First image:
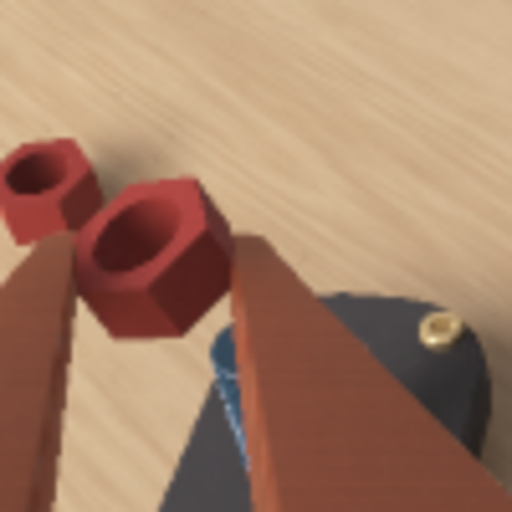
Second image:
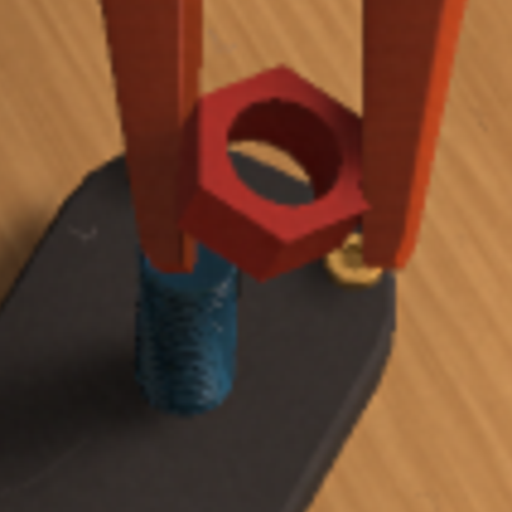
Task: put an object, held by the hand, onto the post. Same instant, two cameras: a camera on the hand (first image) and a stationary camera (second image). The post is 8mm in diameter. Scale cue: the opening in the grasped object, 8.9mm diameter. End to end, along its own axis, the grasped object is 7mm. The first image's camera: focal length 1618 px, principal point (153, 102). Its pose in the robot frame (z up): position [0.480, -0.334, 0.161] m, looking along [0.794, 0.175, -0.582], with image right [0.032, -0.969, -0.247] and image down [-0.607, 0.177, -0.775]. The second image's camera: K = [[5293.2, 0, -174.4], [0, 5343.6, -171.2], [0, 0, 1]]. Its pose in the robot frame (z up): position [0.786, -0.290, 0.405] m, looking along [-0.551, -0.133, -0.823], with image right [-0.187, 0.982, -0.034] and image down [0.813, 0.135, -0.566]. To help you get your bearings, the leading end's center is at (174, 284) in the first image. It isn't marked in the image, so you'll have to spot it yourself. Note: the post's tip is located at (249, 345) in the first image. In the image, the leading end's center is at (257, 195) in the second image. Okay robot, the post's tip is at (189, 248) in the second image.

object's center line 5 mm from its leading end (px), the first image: (147, 247)
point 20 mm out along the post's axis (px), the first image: (199, 182)
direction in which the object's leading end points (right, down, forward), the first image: [0.49, 0.70, 0.52]
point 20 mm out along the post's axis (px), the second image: (195, 109)
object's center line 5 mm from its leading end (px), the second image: (277, 163)
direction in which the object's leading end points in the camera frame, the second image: [-0.22, 0.52, 0.83]
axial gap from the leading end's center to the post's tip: 0.0091 m
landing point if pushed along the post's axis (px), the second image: (253, 256)
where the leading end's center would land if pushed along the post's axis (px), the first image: (198, 354)
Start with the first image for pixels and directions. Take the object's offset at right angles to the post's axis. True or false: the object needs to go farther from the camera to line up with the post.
False
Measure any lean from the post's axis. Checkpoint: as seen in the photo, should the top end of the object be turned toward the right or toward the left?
right
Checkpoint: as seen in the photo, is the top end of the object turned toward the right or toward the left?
left
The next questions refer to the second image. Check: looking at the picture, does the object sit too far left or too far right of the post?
Too far right
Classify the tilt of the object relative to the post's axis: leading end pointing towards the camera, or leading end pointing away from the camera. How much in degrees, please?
away, 1°
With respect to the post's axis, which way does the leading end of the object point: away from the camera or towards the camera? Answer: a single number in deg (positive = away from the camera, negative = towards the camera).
1
